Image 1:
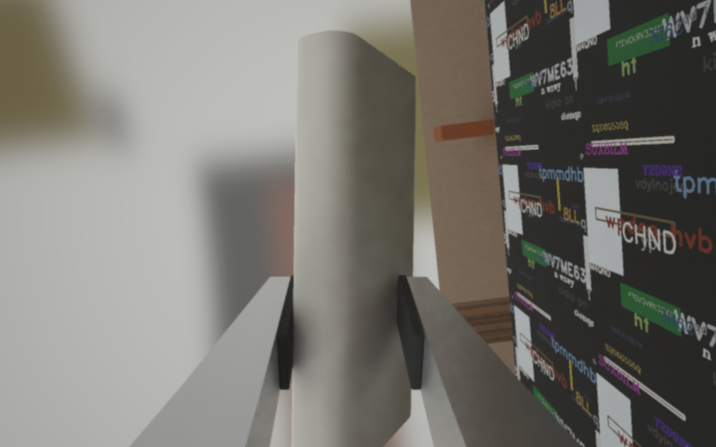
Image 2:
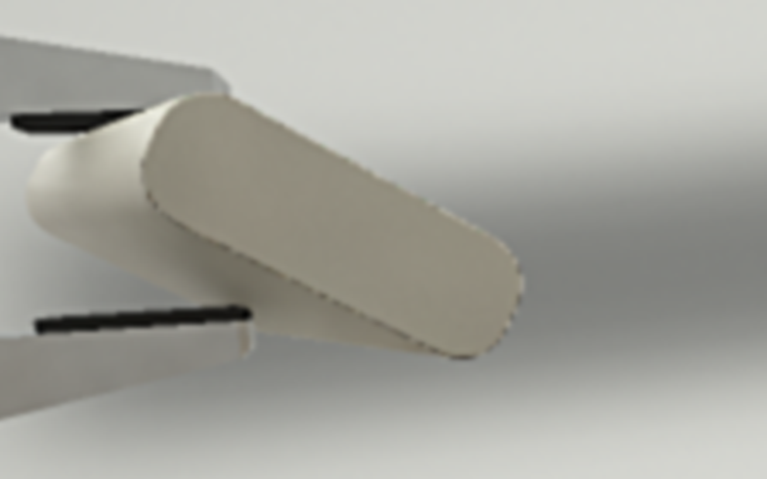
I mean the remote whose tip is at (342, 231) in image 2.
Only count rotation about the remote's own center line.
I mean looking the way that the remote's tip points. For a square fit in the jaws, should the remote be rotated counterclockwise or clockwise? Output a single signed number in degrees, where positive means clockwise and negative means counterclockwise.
30
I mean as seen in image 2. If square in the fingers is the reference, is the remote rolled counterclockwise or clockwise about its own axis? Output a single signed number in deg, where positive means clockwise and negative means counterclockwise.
30
